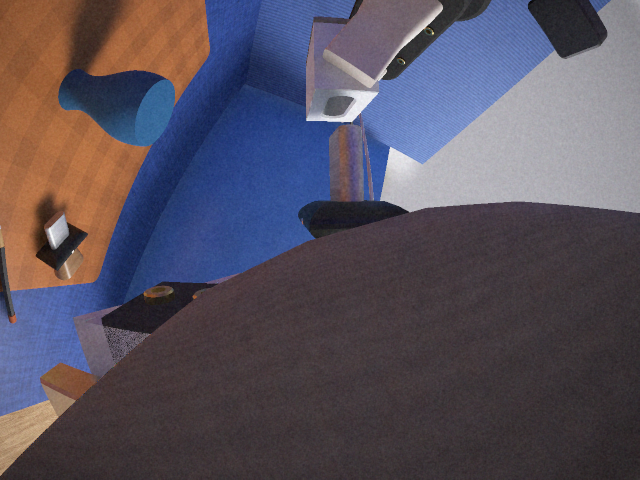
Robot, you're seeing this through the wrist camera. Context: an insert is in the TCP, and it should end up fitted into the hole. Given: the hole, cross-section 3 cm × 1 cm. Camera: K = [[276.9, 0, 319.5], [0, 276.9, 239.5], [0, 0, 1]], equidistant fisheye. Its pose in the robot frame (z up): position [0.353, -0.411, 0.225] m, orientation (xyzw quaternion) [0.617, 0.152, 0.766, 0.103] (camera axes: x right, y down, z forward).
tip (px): (343, 132)
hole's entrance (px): (337, 108)
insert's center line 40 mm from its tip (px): (346, 226)
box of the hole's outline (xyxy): [322, 96, 353, 117]
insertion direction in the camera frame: [-0.02, -0.99, -0.16]
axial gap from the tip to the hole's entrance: 11.3 mm
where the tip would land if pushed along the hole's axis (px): (343, 107)
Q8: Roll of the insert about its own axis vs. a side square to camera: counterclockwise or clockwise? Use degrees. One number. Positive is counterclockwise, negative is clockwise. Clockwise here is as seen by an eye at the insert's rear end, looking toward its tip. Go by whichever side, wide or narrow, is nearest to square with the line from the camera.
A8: -13.2
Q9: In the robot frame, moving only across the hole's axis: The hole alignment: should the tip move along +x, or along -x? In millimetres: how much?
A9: +x, 1.7 mm
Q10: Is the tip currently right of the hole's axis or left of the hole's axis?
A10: right
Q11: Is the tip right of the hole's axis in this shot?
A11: yes
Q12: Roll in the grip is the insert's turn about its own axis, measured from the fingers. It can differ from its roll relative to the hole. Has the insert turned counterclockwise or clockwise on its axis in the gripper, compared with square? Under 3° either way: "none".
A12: clockwise
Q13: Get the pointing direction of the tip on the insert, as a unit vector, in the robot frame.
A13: [-0.18, 0.90, -0.41]
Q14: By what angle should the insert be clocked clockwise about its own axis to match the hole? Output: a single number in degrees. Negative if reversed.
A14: -1.3
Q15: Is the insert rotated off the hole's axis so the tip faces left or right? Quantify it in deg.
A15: left, 0.5°
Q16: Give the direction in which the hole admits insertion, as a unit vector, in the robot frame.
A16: [-0.18, 0.90, -0.40]
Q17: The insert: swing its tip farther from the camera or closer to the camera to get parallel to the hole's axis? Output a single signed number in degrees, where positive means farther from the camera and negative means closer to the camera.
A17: 0.1
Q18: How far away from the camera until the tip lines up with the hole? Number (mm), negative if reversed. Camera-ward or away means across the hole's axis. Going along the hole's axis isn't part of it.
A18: 1.0
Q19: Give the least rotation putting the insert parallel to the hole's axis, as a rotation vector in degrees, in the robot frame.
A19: [1, 0, 0]
